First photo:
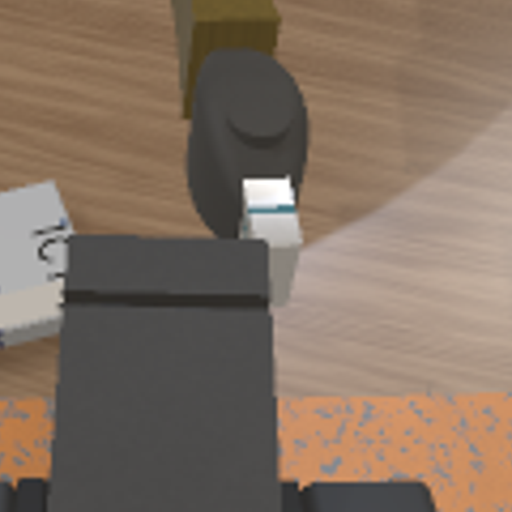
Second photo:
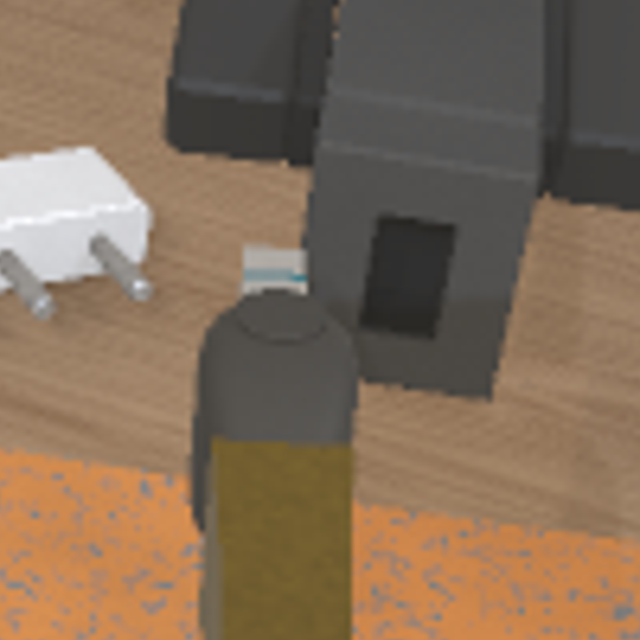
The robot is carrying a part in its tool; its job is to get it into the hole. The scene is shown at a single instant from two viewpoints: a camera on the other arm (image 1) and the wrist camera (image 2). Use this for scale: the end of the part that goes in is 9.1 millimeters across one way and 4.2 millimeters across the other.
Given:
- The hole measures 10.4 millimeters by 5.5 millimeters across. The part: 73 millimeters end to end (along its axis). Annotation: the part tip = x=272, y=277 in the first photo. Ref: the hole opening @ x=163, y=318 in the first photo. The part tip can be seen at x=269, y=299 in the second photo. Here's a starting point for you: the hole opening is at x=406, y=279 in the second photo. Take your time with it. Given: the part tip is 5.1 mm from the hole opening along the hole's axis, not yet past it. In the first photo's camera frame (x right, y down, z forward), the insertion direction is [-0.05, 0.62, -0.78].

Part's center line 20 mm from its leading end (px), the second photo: x=273, y=467
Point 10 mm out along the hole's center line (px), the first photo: x=164, y=235
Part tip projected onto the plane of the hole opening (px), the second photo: x=277, y=258

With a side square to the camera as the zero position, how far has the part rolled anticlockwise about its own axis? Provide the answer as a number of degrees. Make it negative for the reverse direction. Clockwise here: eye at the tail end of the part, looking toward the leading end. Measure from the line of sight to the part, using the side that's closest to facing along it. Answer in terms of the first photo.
15

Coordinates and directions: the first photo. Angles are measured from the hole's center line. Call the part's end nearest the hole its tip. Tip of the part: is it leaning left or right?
Right.

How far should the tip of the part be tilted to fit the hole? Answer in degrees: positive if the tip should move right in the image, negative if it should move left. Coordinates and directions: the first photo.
-7°
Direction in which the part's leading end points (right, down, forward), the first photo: [0.07, 0.68, -0.73]
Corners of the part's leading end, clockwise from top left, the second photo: x=245, y=246, x=301, y=249, x=292, y=350, x=237, y=347

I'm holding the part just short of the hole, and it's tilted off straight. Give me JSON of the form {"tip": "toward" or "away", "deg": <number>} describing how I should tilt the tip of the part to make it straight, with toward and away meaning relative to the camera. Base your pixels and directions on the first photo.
{"tip": "toward", "deg": 5}

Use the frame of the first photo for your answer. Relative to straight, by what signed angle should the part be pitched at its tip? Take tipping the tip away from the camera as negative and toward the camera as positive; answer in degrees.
+5°
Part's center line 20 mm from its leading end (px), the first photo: x=239, y=117
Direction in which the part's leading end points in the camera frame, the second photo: [0.02, -0.45, 0.89]
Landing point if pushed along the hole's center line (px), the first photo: x=274, y=320

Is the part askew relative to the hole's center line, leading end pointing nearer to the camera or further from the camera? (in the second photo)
Further

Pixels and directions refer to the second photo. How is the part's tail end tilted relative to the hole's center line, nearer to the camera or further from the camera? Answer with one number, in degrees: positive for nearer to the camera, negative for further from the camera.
5
